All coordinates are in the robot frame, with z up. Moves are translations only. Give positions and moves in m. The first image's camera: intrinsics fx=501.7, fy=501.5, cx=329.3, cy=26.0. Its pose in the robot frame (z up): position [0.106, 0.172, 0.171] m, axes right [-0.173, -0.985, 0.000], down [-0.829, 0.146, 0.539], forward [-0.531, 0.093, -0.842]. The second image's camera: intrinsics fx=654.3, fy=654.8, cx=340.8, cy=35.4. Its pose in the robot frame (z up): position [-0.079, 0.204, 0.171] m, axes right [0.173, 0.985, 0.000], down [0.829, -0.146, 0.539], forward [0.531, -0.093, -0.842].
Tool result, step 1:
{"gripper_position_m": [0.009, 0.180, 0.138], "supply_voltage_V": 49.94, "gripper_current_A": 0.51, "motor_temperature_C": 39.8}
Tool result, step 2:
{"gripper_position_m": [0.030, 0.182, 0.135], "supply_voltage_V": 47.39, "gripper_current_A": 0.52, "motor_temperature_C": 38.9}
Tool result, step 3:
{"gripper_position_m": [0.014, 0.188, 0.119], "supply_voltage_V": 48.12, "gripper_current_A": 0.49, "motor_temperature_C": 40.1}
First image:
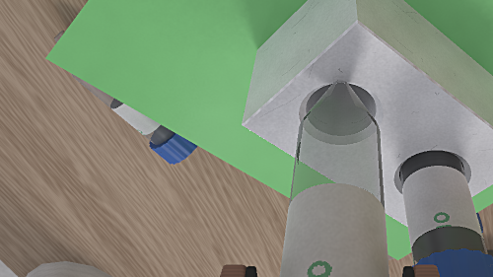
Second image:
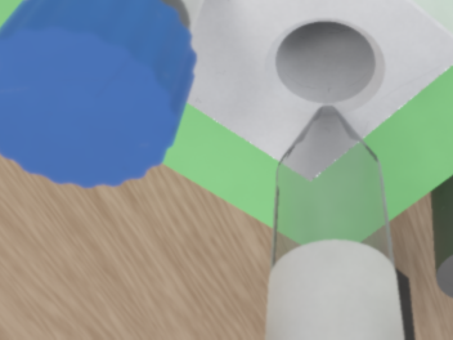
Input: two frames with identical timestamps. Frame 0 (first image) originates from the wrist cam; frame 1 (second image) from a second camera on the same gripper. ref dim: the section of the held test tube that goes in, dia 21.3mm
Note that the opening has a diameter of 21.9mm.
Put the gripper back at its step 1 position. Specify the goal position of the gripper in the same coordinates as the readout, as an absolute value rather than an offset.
[0.009, 0.180, 0.138]
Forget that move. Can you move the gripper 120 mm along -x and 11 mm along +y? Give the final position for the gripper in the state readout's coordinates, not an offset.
[-0.106, 0.199, 0.119]
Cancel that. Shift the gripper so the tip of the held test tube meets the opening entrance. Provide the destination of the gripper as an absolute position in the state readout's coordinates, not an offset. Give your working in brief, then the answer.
Now at [0.014, 0.188, 0.119]
Move by [-0.012, 0.002, -0.001]
x: 0.014 - 0.012 = 0.002
y: 0.188 + 0.002 = 0.190
z: 0.119 - 0.001 = 0.118
Answer: [0.002, 0.190, 0.118]
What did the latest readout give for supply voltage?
48.12 V
